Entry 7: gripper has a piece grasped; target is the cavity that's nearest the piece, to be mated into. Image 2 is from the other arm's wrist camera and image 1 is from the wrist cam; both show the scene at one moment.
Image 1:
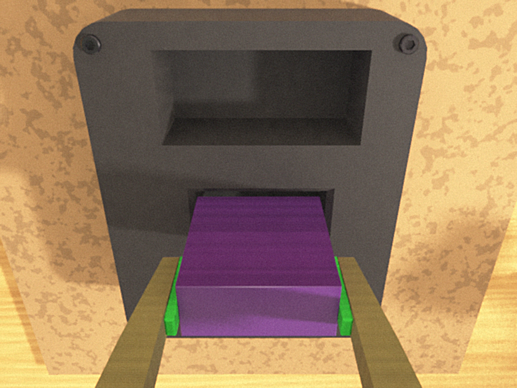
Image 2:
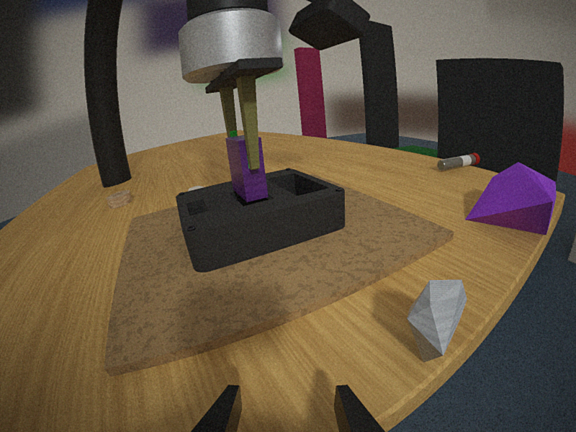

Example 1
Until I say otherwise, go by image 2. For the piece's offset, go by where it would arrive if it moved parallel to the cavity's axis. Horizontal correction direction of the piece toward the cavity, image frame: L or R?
L

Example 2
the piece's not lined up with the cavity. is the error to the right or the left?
to the right

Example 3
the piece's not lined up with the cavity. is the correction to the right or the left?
to the left

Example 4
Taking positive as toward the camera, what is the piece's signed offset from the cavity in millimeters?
-1 mm

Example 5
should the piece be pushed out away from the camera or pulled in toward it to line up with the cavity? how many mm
pulled in toward the camera, 1 mm

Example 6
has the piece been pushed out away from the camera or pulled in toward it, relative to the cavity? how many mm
pushed out away from the camera, 1 mm
